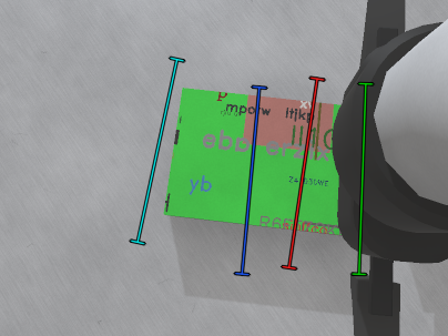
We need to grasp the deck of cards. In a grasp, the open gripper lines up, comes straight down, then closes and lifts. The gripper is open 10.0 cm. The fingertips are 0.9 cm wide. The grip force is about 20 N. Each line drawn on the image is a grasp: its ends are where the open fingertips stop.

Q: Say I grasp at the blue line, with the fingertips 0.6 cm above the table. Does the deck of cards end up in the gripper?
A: Yes.
